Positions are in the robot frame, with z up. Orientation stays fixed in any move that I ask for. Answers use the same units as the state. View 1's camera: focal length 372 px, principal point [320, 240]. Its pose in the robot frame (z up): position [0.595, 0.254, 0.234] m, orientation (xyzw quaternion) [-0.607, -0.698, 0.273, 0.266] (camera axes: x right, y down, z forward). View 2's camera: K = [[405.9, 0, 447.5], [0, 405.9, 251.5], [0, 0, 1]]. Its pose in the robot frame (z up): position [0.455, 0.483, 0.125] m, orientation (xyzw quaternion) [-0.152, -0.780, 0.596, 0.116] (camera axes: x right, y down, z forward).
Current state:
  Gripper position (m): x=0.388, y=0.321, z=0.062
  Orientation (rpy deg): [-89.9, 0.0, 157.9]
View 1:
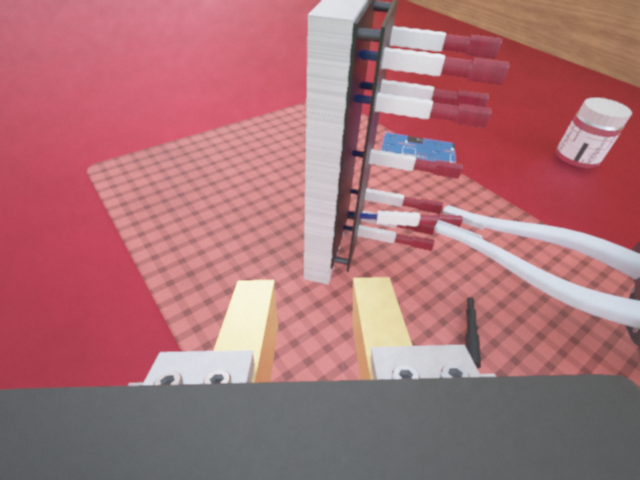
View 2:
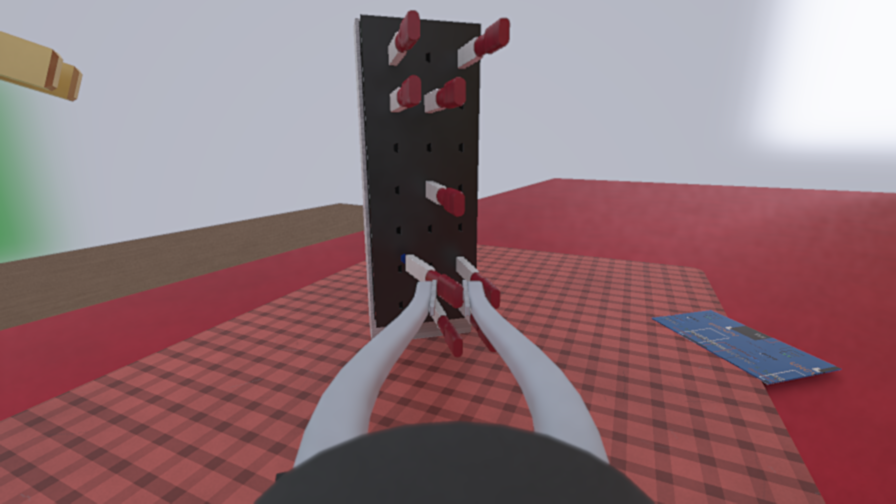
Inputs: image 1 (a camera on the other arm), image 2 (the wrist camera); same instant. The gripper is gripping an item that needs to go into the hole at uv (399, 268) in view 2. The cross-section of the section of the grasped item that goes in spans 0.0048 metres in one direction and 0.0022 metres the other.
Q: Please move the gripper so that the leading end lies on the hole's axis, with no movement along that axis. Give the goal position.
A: x=0.389, y=0.321, z=0.055
